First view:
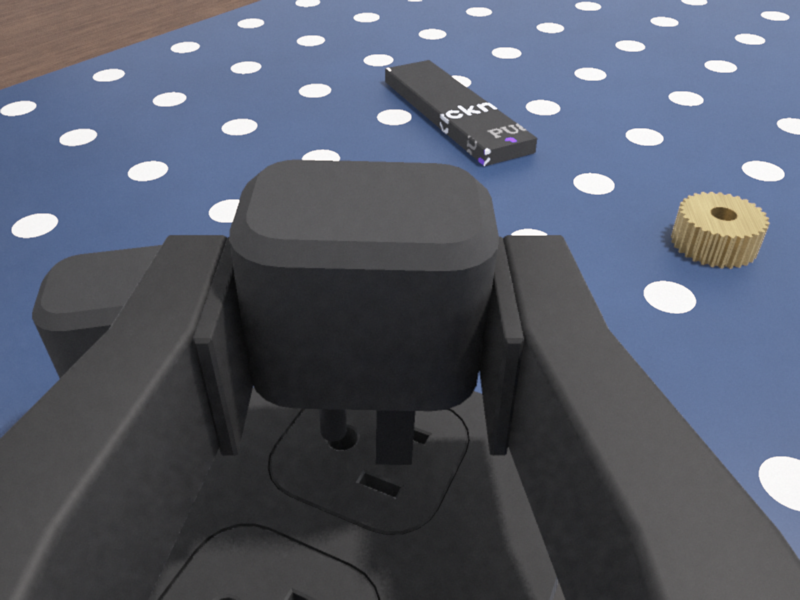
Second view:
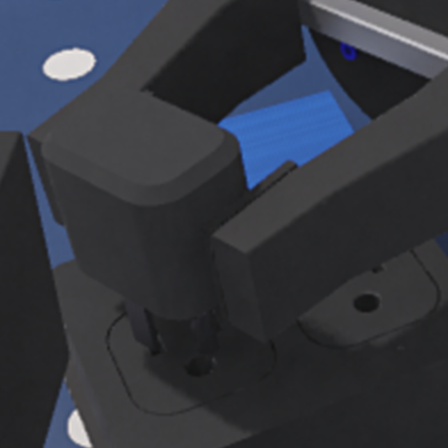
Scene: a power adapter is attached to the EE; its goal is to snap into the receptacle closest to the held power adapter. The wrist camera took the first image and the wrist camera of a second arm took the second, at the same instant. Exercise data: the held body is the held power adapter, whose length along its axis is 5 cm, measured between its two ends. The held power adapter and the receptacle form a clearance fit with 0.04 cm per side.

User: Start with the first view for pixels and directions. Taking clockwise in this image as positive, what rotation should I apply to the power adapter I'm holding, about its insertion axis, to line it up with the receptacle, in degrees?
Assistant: +25°

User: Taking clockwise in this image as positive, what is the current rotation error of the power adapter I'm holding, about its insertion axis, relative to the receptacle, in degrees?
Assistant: -25°

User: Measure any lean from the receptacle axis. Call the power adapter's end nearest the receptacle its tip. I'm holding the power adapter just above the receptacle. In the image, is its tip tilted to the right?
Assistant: No

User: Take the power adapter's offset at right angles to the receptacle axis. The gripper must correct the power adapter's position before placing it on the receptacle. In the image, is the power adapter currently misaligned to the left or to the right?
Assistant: To the left
